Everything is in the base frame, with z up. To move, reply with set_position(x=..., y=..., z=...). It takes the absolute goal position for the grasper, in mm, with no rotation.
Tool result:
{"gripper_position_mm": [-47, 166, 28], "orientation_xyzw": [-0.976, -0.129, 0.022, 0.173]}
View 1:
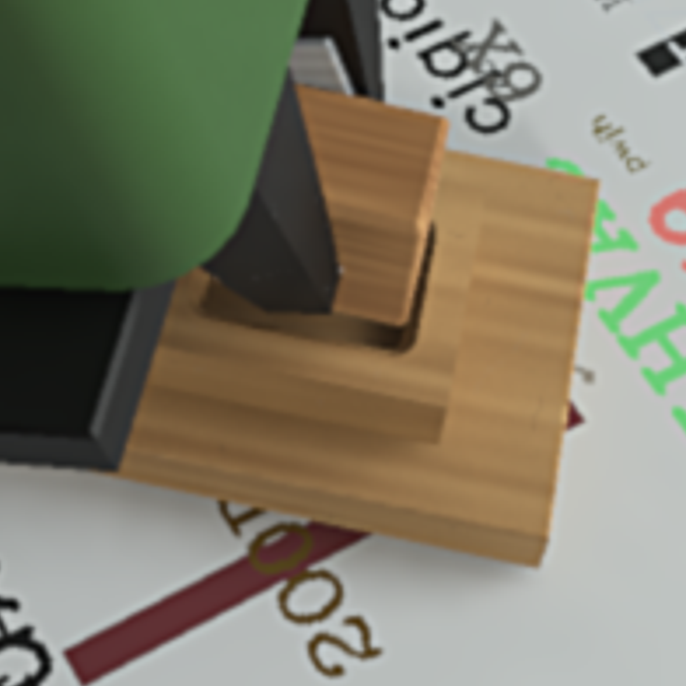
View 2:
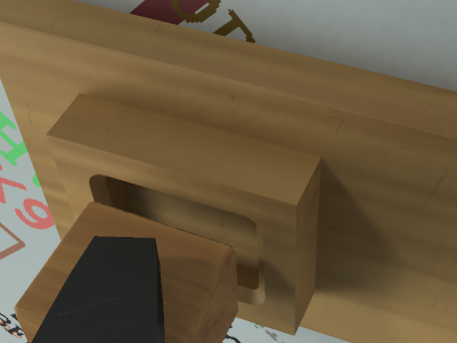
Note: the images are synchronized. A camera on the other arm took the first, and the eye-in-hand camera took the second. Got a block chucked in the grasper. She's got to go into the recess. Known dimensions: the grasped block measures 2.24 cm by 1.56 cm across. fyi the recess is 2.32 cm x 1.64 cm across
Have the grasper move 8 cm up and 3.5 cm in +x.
set_position(x=-12, y=166, z=108)

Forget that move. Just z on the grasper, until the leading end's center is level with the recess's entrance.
set_position(x=-47, y=166, z=26)
